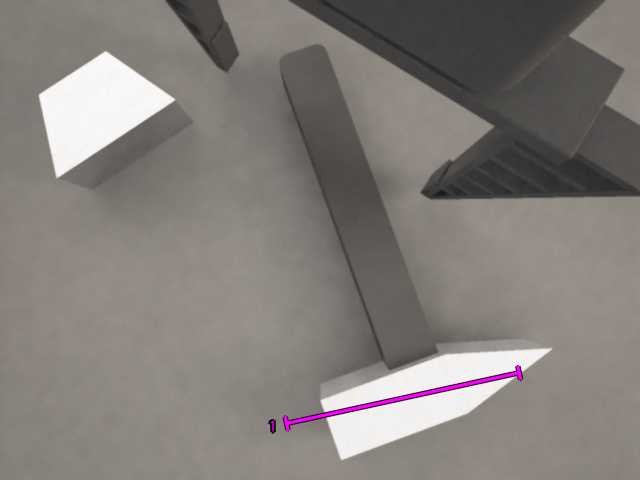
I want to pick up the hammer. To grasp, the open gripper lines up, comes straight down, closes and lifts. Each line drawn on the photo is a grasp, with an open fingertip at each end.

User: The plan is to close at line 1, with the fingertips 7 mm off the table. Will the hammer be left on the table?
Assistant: Yes.
